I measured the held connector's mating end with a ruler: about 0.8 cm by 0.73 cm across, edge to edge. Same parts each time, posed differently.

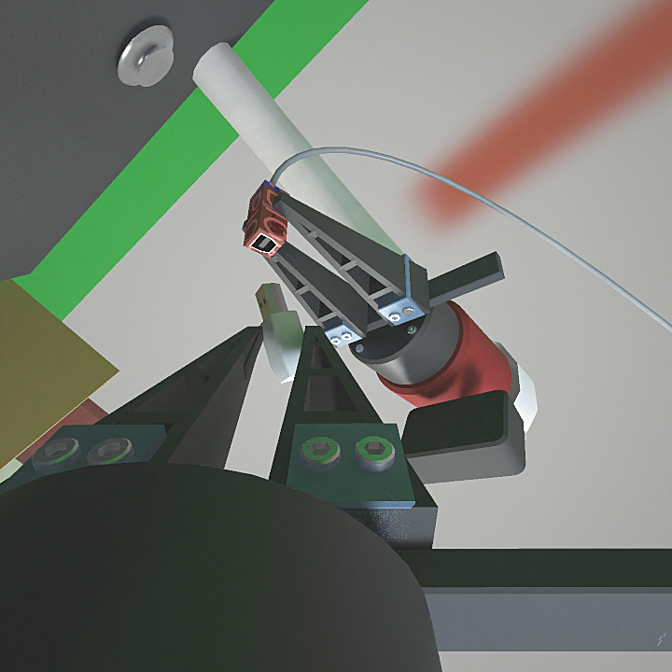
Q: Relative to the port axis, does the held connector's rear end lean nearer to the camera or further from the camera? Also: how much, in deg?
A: further, 12°
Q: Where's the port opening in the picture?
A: (264, 244)
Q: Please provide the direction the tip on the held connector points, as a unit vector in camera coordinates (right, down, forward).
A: [-0.32, -0.93, 0.21]

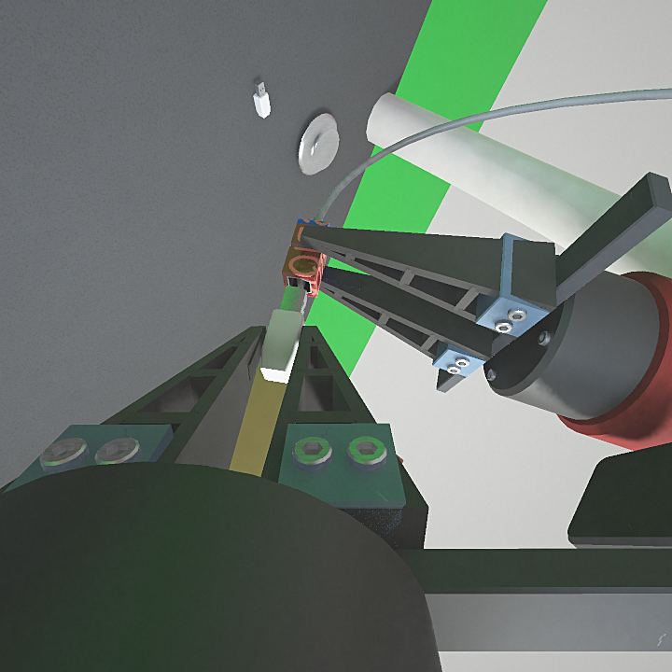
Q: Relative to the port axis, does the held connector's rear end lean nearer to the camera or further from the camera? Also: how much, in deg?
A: further, 1°
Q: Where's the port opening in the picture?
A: (299, 285)
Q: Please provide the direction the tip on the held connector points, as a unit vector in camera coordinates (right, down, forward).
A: [0.17, -0.85, 0.49]
